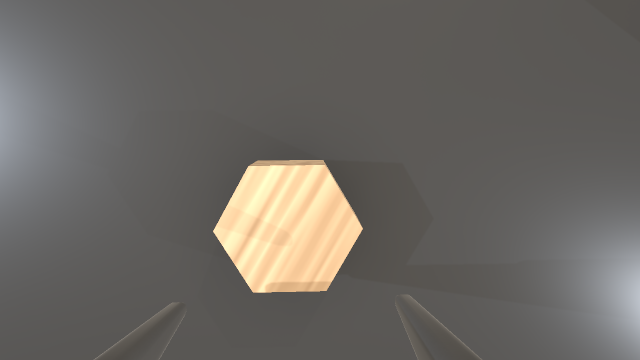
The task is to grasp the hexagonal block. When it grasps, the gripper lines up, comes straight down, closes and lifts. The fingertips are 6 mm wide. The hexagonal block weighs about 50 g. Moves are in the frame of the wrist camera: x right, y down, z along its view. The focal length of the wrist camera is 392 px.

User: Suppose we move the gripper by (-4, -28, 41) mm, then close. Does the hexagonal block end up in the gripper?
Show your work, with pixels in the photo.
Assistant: Open fingertips: (207, 225) and (372, 220)
Their height above the table: 8 mm
Way in: clear.
The fingers overlap it by 21 mm from their tips.
Width at the pads: 66 mm
Once gripped, the pads press on it about 5° from head-on.
Weight: about 50 g
Center of mass: (290, 222), 2 mm horizontally from the middle of where it's gripped
The pads can hold that.
Answer: Yes.
